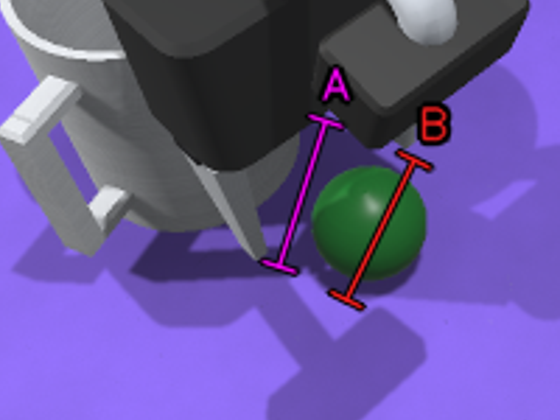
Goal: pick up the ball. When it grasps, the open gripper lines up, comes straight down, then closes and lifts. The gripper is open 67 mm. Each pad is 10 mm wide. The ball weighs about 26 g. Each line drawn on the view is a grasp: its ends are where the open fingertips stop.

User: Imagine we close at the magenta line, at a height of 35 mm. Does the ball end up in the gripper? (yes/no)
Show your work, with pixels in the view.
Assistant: Open fingertips: (279, 266) and (325, 121)
Way in: clear.
Between the pads: nothing. They close 2 mm to the side of it.
Answer: no
